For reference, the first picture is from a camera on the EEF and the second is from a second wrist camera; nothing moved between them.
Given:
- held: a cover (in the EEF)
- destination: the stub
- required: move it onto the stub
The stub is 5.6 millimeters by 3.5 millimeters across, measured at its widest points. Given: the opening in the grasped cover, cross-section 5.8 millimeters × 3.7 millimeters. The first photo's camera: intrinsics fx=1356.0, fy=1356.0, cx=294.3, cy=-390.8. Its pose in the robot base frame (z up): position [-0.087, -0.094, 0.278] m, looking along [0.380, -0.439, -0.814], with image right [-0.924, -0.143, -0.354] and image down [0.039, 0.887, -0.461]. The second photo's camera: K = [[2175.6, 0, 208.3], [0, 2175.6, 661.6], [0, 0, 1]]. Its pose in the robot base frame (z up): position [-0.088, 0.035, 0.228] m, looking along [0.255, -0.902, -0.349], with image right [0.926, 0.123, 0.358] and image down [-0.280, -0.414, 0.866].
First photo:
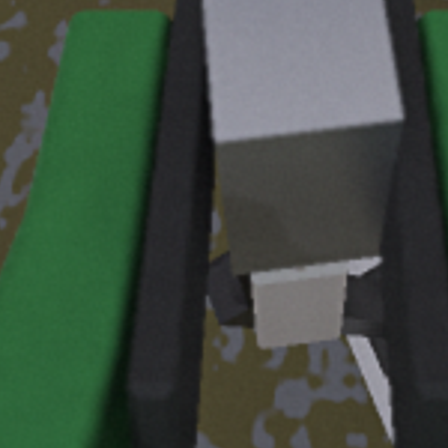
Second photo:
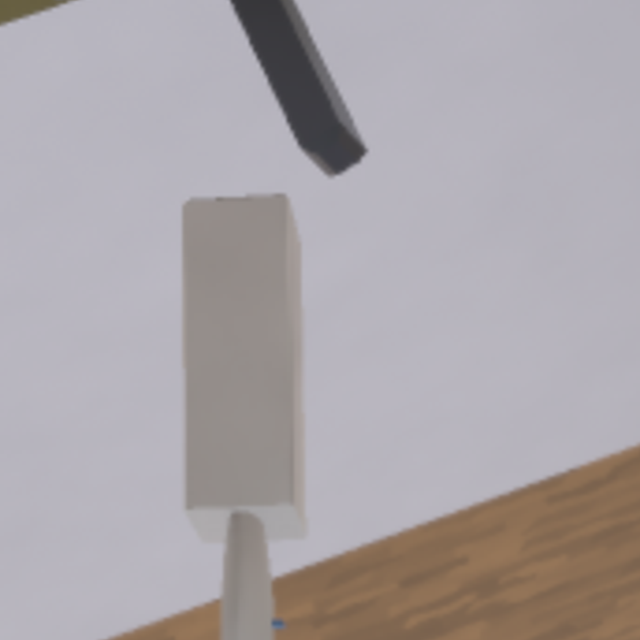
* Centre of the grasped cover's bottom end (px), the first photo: [293, 287]
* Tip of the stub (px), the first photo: [220, 287]
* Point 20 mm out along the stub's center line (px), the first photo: [126, 274]
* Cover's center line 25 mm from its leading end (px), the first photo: [293, 205]
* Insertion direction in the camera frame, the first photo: [0.35, 0.46, 0.81]
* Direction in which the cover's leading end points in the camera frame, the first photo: [0.00, 0.64, 0.77]
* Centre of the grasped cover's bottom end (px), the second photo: [243, 221]
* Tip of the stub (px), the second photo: [338, 159]
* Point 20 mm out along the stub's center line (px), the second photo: [446, 381]
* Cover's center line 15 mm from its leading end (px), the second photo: [245, 419]
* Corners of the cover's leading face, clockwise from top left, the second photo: [180, 198], [288, 191], [301, 244], [200, 250]
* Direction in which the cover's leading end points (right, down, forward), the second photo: [-0.01, -0.98, 0.19]
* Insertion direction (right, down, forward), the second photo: [-0.36, -0.87, 0.35]
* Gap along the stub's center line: 3 mm
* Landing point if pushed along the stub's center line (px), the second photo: [230, 194]
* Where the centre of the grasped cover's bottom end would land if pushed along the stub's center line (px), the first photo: [302, 288]

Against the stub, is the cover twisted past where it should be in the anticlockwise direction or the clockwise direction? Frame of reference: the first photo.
clockwise

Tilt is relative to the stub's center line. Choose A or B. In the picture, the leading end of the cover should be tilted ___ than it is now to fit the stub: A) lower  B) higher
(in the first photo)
B

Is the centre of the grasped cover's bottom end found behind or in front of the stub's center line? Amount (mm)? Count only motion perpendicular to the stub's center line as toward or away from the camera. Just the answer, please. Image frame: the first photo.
9 mm in front

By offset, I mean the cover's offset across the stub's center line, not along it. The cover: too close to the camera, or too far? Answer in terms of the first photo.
Too close

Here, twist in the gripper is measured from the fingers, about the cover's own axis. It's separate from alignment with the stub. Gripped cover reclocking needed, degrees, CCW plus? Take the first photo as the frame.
-7°

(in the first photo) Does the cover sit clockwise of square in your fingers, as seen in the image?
No

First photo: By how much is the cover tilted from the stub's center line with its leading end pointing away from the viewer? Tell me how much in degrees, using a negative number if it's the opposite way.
19

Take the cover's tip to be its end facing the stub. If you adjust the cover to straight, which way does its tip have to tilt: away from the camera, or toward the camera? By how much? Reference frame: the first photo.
Toward the camera, 19 degrees

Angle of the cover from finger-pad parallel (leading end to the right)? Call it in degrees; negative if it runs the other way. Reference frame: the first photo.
0

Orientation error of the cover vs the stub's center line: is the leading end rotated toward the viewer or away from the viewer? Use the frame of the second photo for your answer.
Toward

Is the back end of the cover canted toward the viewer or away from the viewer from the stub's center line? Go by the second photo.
Away
